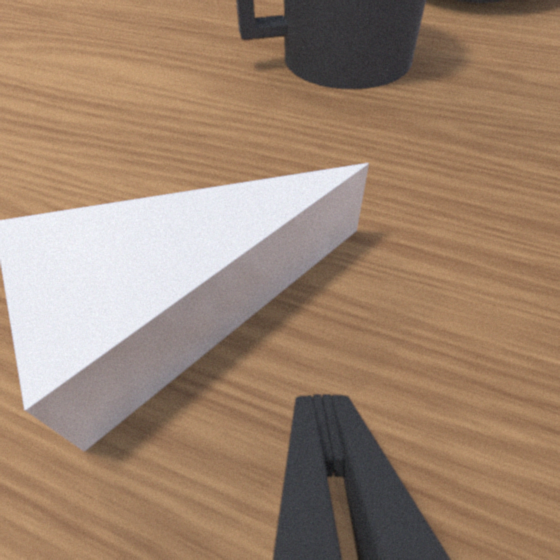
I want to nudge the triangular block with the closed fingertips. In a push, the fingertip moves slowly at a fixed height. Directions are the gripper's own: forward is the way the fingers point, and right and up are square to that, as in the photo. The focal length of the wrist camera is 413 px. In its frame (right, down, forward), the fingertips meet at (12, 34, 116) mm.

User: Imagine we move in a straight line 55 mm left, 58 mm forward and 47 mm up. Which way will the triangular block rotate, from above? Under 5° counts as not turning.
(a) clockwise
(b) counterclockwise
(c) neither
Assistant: b
